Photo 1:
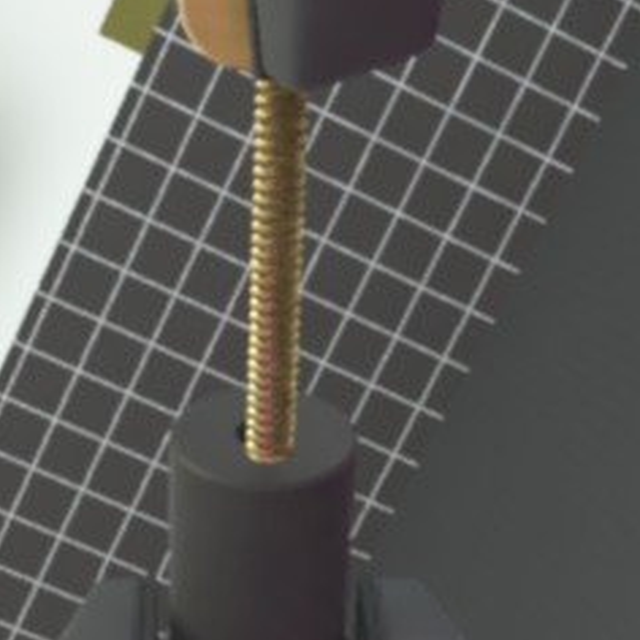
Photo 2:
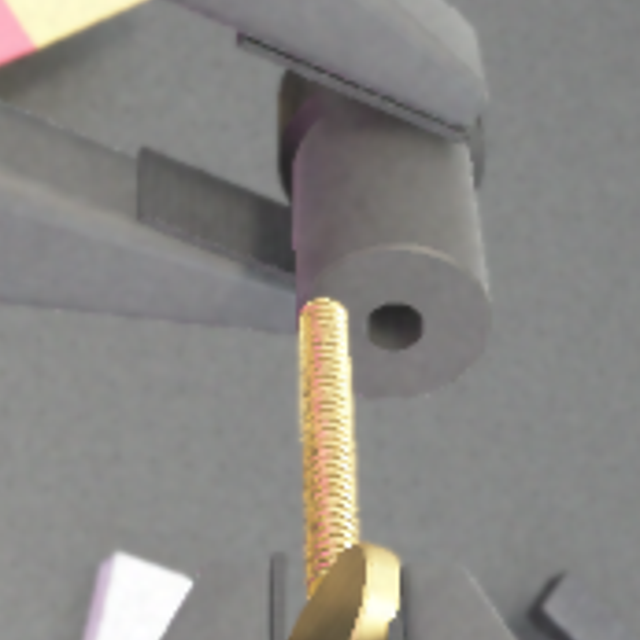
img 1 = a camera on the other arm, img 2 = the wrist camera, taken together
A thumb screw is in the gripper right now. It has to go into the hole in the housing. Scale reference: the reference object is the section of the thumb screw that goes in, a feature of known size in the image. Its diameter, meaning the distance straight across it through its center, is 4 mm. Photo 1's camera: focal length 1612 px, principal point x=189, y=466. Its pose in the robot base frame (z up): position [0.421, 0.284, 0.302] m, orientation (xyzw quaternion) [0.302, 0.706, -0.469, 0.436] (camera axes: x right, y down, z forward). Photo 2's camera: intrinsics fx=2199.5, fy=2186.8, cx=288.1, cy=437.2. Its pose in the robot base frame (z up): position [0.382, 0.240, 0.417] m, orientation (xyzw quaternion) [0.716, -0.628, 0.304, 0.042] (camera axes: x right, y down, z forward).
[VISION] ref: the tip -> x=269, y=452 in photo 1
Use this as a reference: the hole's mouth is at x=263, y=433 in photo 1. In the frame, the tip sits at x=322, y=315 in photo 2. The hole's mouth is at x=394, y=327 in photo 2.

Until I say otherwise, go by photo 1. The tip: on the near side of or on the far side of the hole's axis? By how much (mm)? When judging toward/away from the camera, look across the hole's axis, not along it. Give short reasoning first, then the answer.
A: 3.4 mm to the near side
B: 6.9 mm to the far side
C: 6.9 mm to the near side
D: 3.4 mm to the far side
Photo 1: tip at x=269, y=452, hole at x=263, y=433
Photo 2: tip at x=322, y=315, hole at x=394, y=327
Let g be the gap along the axis, d the offset away from photo 1's camera, and s the offset to the right in photo 1
s ≈ 0.6 mm
In photo 1 it looks -1.6 mm out along the axis: 0.84 g + 0.54 d = -1.6
In photo 2 it looks -5.9 mm across the axis (right is positive): 0.8 d - 0.59 s = -5.9
Solving: g = 2.6 mm, d = -6.9 mm
Answer: C
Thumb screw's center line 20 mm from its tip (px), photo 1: x=277, y=235
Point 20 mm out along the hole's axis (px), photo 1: x=270, y=226
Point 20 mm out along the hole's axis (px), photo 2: x=406, y=477
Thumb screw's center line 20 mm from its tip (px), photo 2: x=328, y=468
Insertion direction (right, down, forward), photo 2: [-0.01, -0.63, 0.77]
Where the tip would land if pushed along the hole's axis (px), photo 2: x=322, y=298
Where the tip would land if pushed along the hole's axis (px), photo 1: x=268, y=476

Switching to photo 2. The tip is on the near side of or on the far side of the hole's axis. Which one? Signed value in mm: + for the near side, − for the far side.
3.5
